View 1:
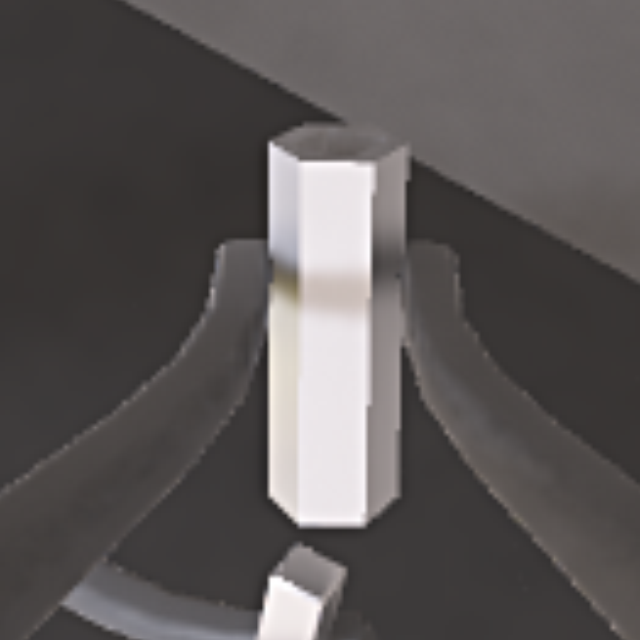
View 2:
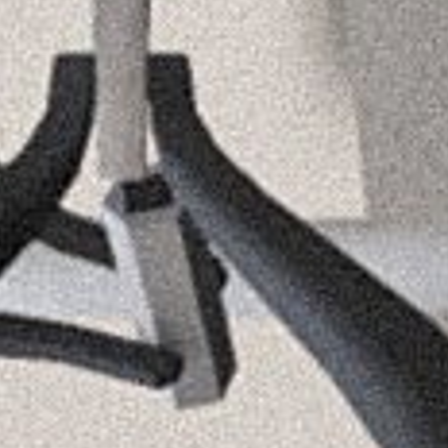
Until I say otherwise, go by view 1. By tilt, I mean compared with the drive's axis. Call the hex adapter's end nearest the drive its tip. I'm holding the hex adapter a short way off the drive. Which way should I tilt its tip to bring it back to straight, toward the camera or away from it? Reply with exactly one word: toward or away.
away

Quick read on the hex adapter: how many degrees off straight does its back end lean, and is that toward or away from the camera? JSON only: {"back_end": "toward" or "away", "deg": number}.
{"back_end": "away", "deg": 15}

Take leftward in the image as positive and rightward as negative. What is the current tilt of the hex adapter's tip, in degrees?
-12°

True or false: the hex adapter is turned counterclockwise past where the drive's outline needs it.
False

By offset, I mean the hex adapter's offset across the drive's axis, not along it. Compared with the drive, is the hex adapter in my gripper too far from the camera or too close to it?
It's too far from the camera.

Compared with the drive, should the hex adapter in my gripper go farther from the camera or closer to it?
It should go closer to the camera.
